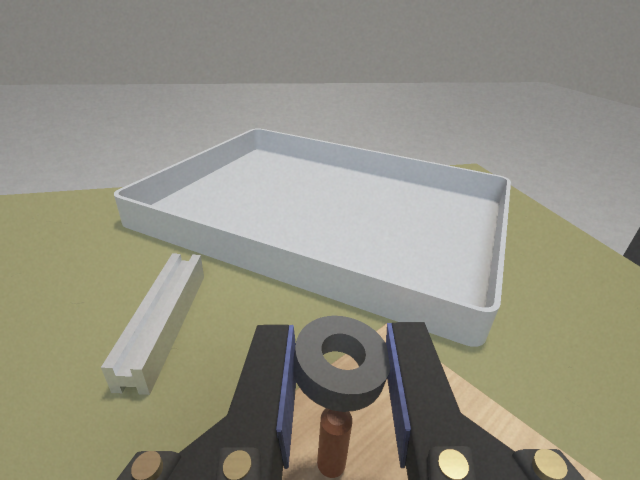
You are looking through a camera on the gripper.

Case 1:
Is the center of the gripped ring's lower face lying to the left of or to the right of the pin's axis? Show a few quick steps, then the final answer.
Bottom at (338,368), pin at (336,415)
Gap along the axis ≈ 19.8 mm
Pushed straight on, it lands at (333,416)
Its miss has a component of 3.4 px to the left
Scale that way ≈ 3.69 px/mm
Offset = 3.4 / 3.69 = 0.9 mm
So: left
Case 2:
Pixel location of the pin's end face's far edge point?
(337,406)
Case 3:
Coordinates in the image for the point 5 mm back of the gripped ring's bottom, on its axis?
(342,355)
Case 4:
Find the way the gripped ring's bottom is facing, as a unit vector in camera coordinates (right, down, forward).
[-0.16, 0.83, 0.53]
